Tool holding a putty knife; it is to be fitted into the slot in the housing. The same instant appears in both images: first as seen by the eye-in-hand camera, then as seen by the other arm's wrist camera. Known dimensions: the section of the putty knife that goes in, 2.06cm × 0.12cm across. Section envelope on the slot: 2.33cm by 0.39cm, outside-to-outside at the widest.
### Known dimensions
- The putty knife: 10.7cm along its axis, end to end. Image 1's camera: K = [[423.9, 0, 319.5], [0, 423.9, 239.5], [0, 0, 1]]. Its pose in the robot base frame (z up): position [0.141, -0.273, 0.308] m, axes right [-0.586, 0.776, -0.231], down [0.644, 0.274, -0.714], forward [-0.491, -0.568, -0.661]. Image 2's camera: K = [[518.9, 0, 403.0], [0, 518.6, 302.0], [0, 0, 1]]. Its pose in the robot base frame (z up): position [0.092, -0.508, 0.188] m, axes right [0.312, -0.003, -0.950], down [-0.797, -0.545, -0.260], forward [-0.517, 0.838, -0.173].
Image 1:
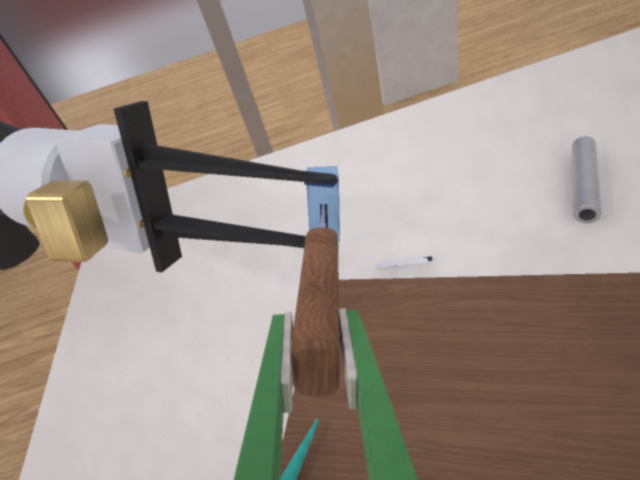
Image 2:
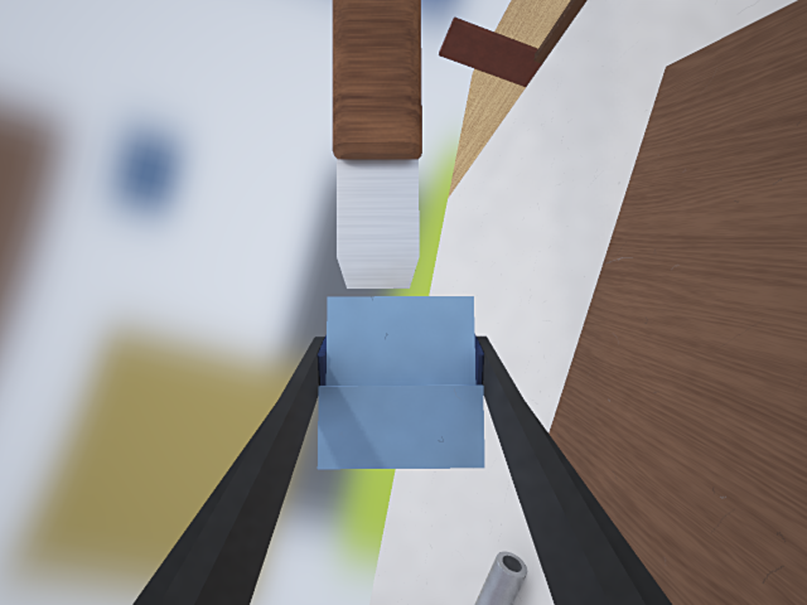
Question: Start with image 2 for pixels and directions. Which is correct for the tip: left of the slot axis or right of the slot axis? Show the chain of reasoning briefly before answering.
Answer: Tip at (378, 288), slot at (400, 300)
Gap along the axis ≈ 3.0 mm
Pushed straight in, it lands at (378, 300)
Its miss has a component of 22.3 px left
Scale that way ≈ 4.02 px/mm
Offset = 22.3 / 4.02 = 5.5 mm
So: left

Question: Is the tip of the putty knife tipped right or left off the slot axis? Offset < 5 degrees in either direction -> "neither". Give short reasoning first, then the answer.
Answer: Tip at (378, 288)
50 mm back along its center line: (377, 94)
If it were straight, that would be at (378, 98)
The difference has a component of 0.9 px left
At about 3.87 px/mm, that's 0.9 / 3.87 = 0.2 mm
Its tail end leans asin(0.2 / 50) = 0° that way
So: neither

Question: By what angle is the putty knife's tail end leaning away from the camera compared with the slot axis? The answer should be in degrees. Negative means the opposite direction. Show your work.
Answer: Tip at (378, 288)
50 mm back along its center line: (377, 94)
If it were straight, that would be at (378, 98)
The difference has a component of 4.3 px closer to the camera
At about 1.97 px/mm, that's 4.3 / 1.97 = 2.2 mm
Its tail end leans asin(2.2 / 50) = 3° that way, so its tip points farther from the camera
So: -3

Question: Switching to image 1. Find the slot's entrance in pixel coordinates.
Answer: (324, 224)

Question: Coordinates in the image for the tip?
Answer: (324, 217)

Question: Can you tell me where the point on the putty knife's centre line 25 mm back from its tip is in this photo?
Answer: (323, 240)

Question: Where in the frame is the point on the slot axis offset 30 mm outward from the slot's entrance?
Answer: (325, 253)

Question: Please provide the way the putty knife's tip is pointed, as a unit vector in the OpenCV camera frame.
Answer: [0.03, -0.47, 0.88]

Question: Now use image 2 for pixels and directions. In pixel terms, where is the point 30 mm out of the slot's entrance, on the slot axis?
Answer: (400, 183)

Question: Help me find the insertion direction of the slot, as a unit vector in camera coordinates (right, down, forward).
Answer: [0.00, 0.99, -0.11]

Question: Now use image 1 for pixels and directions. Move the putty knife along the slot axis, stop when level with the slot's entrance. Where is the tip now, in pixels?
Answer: (324, 214)

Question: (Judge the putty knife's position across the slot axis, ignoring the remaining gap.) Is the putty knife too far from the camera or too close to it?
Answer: Too close to the camera, by 5.6 mm.

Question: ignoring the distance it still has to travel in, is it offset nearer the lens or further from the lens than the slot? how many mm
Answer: nearer the lens, 5.6 mm
